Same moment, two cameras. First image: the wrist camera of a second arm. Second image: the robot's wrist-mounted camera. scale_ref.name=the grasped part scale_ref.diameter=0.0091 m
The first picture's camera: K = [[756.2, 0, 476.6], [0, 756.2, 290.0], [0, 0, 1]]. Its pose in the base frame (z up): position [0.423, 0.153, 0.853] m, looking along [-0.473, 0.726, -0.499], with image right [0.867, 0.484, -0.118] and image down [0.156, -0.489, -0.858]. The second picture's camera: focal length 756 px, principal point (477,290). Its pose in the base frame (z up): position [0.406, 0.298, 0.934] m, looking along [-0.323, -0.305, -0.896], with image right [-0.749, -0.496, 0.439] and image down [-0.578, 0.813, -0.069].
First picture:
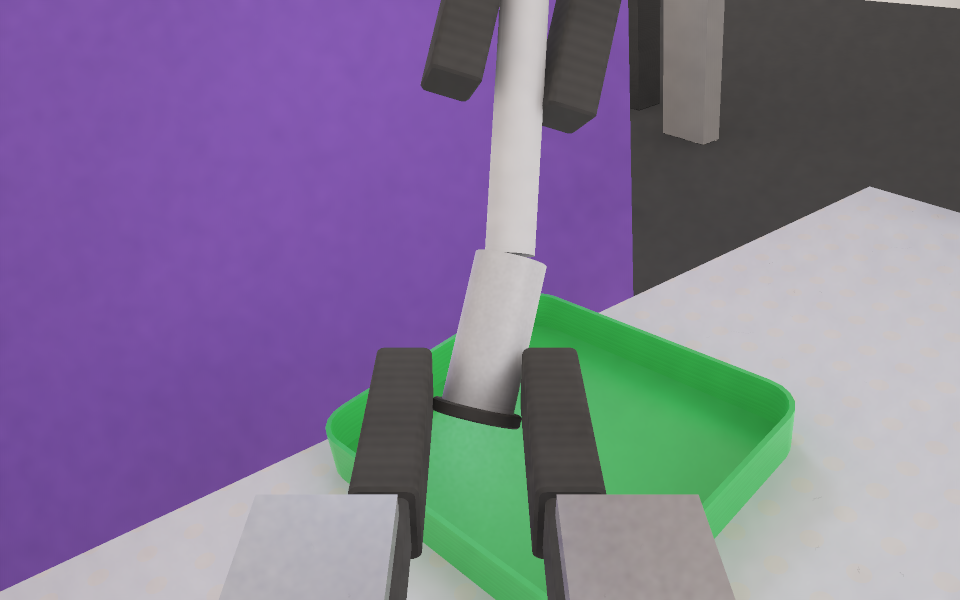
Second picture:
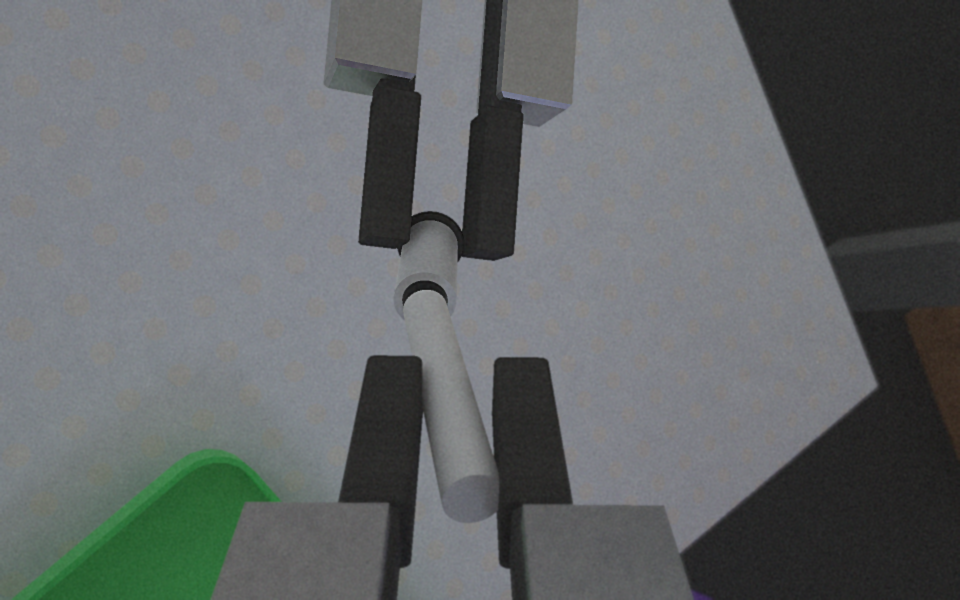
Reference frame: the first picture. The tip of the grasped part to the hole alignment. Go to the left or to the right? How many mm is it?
Right, 0.4 mm

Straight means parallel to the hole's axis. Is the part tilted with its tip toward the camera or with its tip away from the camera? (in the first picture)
It's tilted 3° with its tip away from the camera.

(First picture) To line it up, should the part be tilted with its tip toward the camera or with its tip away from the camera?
Tilt it 3° with its tip toward the camera.

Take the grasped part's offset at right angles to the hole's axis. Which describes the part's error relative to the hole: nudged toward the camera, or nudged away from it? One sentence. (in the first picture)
It's nudged away from the camera.

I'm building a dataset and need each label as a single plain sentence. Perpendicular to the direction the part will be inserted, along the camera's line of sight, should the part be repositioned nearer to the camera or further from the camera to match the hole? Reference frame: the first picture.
It should be repositioned nearer to the camera.
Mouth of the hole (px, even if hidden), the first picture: (511,259)
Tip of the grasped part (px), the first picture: (509,254)
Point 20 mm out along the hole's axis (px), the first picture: (535,153)
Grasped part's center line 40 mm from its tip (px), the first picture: (522,40)
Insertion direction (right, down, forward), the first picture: [-0.22, 0.97, -0.09]
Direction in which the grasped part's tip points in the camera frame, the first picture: [-0.06, 1.00, -0.05]
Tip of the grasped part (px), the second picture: (425,309)
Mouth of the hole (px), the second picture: (425,300)
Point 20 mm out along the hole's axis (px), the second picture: (419,353)
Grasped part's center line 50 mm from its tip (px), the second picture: (466,471)
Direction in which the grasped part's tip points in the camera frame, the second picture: [-0.18, -0.47, 0.87]
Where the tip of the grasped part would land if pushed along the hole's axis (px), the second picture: (425,307)
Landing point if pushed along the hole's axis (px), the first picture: (508,259)

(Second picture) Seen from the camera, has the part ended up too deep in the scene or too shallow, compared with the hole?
Too deep
